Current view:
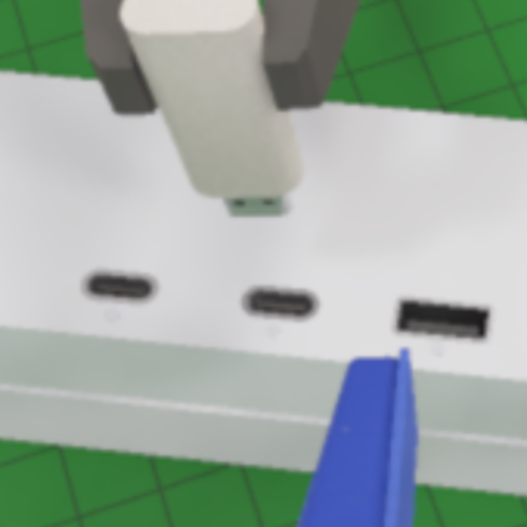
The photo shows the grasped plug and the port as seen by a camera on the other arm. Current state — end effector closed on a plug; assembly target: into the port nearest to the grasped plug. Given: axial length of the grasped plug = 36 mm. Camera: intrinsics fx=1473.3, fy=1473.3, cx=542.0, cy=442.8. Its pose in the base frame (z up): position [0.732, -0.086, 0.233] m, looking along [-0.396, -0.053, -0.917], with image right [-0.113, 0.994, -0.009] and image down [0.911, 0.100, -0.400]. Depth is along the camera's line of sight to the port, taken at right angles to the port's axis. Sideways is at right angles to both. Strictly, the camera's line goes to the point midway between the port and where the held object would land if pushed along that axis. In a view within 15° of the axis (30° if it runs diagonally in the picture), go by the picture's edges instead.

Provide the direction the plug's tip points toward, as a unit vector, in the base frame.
[0.04, 0.03, -1.00]
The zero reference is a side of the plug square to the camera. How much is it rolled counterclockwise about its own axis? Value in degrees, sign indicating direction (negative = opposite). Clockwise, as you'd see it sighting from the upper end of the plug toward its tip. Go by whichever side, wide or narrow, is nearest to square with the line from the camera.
-20
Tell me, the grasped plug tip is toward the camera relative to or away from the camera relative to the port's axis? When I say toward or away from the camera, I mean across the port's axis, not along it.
Away
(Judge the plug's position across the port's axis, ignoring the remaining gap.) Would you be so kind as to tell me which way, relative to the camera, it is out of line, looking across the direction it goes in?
Away from the camera
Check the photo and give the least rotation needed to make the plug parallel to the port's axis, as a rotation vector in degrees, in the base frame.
[-2, 3, 0]
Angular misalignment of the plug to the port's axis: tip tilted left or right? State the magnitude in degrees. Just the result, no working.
0°
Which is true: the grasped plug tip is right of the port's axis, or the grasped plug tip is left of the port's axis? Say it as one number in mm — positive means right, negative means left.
1.5
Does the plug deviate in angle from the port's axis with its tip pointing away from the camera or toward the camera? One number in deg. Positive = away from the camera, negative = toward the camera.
-3
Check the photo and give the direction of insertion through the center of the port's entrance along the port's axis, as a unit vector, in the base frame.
[0.00, 0.00, -1.00]
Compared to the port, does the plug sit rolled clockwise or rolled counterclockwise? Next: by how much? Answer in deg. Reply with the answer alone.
Counterclockwise, 8°
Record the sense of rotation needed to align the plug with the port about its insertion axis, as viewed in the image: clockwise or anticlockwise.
clockwise
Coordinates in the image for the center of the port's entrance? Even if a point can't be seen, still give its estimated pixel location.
[280, 303]
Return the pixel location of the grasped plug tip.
[260, 209]
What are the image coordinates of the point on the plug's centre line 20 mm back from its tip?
[223, 107]
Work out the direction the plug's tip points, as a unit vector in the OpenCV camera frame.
[0.03, 0.44, 0.90]
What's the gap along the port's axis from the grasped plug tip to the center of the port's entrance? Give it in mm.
17.6 mm
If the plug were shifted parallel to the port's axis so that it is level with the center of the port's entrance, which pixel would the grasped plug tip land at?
[283, 280]
